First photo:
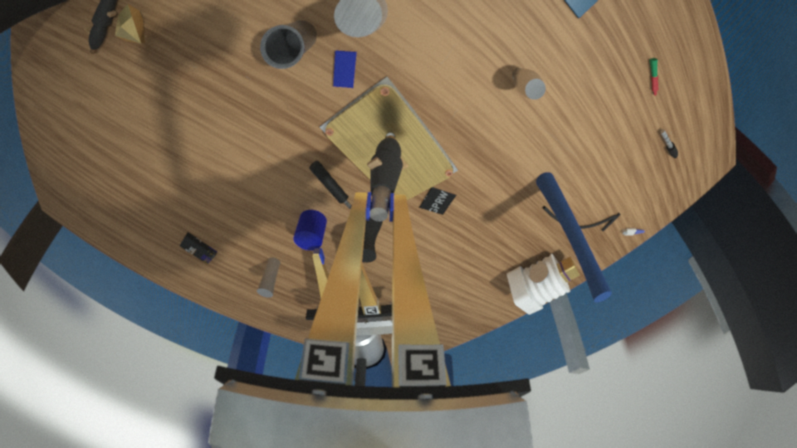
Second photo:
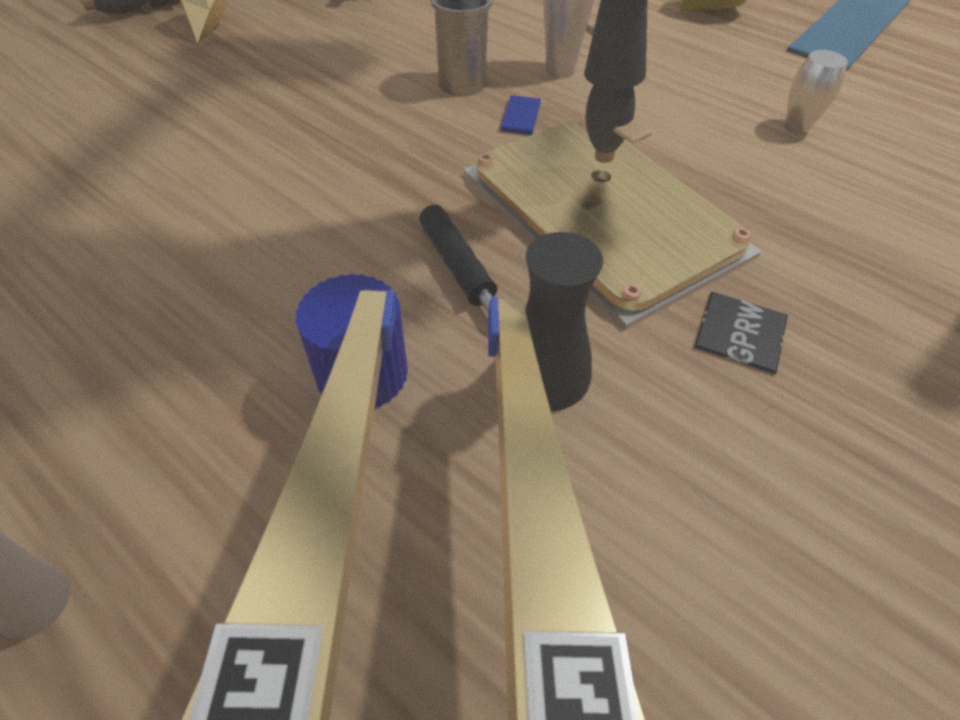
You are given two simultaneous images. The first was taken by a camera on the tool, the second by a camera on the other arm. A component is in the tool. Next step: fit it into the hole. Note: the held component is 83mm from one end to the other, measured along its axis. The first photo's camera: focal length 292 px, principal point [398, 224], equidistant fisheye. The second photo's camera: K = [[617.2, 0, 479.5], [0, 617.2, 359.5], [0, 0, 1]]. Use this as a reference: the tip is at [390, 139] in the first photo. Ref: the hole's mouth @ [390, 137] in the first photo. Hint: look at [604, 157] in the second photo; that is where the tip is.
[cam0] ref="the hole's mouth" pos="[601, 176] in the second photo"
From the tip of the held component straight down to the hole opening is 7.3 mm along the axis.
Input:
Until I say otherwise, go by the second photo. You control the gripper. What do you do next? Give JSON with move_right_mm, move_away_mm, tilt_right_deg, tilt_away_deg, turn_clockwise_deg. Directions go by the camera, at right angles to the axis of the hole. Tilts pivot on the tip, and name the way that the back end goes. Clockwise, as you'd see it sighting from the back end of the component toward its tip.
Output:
{"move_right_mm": 0.2, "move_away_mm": -2.3, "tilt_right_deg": 4, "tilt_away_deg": 1, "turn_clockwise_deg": 0}
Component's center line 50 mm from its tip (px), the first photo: [384, 178]
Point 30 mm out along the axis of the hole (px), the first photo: [389, 158]
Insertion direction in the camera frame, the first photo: [-0.01, -0.72, 0.70]
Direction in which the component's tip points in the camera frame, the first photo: [0.06, -0.71, 0.70]
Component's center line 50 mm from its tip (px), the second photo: [620, 28]
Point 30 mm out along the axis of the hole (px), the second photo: [614, 107]
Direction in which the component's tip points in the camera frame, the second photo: [0.05, 0.61, 0.79]
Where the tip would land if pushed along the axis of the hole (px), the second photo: [601, 172]
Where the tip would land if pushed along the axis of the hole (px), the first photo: [390, 135]
